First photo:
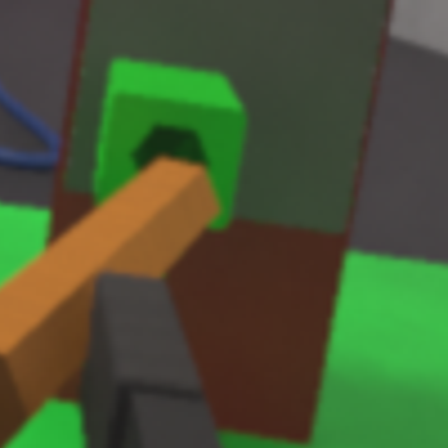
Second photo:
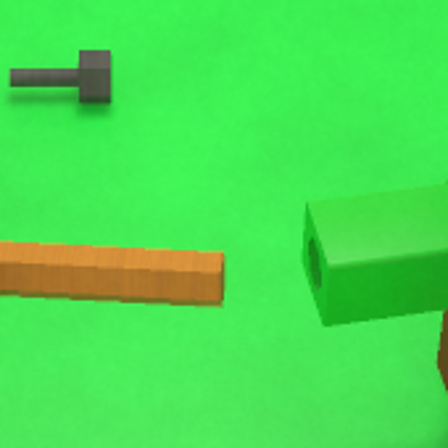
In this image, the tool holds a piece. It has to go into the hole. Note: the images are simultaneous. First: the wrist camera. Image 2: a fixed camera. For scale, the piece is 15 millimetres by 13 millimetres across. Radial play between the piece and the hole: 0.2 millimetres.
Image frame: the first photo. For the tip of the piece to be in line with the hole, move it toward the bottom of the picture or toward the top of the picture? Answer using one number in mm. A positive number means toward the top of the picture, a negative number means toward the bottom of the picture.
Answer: 1.0
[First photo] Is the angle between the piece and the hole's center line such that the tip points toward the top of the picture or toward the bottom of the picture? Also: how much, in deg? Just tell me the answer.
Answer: up, 1°
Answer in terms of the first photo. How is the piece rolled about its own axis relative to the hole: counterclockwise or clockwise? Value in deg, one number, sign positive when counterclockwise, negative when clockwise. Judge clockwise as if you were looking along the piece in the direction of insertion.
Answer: 1
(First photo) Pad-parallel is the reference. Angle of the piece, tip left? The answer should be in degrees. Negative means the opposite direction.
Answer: -23
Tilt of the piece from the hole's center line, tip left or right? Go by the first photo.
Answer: right
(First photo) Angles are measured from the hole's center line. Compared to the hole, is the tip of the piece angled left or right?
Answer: Right.
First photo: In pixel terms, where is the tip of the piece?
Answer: (176, 199)
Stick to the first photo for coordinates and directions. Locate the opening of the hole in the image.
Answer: (170, 160)
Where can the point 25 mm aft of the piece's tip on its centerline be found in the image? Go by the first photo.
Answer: (132, 241)
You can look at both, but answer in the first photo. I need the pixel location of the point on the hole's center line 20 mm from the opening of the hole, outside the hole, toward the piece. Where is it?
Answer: (176, 187)
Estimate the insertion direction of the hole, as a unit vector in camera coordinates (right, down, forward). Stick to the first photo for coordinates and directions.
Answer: [0.12, -0.14, 0.98]
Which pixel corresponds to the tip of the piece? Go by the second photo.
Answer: (222, 280)
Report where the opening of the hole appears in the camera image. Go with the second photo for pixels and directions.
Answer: (315, 264)
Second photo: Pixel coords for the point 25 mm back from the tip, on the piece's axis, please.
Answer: (127, 275)
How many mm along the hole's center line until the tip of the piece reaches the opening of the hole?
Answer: 24.6 mm
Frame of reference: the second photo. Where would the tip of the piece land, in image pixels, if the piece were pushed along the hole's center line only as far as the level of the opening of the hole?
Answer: (314, 267)
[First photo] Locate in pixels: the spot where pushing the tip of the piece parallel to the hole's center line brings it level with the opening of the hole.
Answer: (169, 165)
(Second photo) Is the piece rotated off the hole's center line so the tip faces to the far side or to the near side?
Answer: near side
